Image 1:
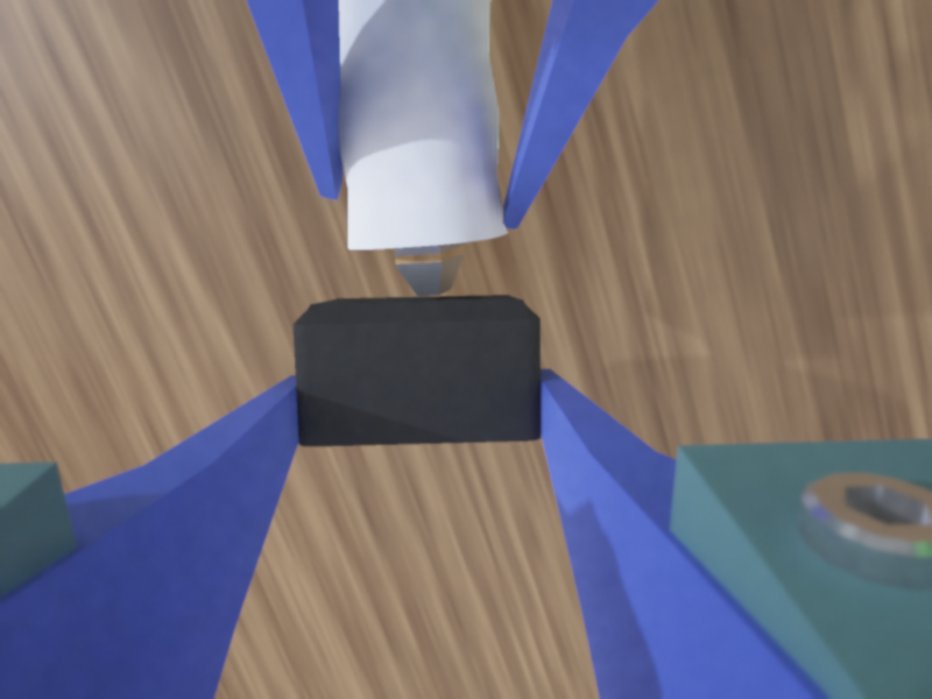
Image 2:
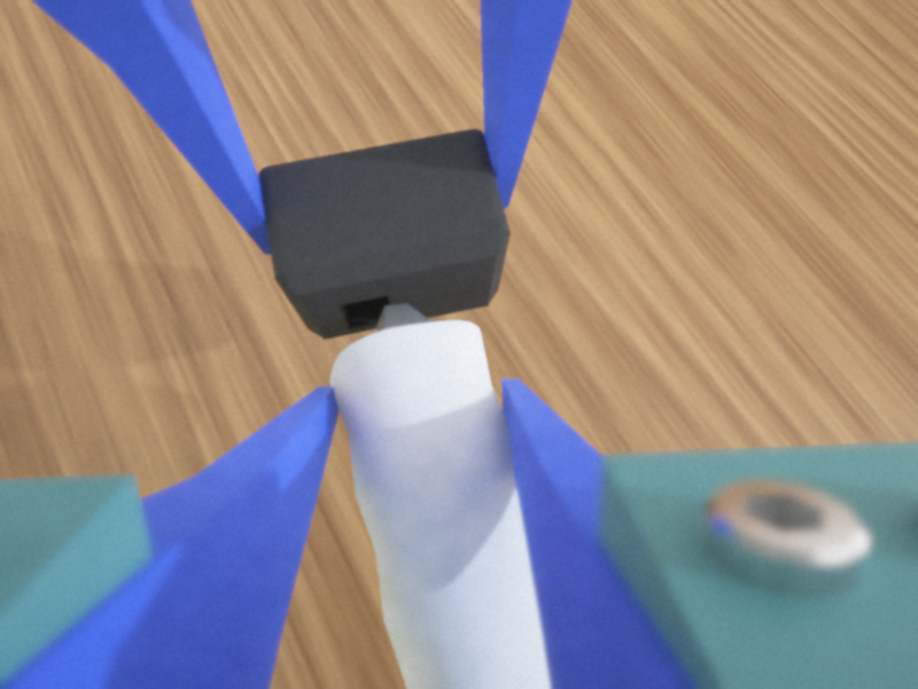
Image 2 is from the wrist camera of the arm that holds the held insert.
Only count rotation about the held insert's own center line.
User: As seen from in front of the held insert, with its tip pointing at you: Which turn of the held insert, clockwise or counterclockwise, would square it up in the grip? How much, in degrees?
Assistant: Clockwise, 17°
